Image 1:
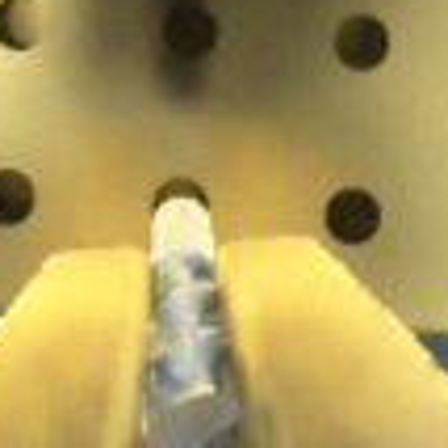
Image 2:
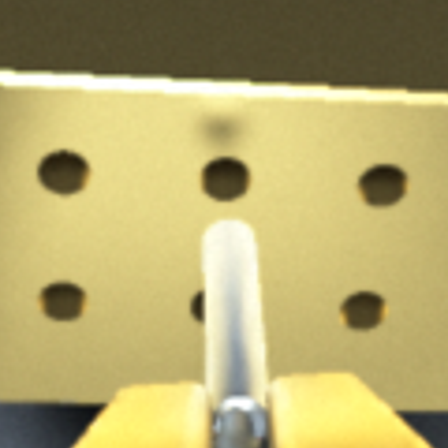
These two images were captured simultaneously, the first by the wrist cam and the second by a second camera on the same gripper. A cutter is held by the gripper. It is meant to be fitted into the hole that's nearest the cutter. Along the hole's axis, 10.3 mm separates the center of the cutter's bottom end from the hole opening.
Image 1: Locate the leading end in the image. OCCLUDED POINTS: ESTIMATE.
(181,224)

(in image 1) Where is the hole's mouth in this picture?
(180,207)

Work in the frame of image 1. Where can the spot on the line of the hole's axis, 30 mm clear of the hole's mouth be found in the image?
(184,269)

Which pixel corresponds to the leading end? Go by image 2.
(228,238)

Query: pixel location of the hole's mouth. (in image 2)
(225,179)

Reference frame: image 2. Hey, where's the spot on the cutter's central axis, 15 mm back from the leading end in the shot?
(235,340)

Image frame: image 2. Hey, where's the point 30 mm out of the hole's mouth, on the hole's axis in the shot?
(237,378)

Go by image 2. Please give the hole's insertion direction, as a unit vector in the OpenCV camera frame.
[-0.06, -0.49, 0.87]

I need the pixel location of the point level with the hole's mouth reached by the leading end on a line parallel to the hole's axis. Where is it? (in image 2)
(225,179)

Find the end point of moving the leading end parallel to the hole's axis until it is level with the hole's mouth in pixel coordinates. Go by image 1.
(180,206)

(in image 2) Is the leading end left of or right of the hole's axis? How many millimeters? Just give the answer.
0 mm

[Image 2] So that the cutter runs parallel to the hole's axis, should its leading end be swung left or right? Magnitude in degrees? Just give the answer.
0°

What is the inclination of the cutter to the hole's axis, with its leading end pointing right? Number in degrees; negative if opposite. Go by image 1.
0
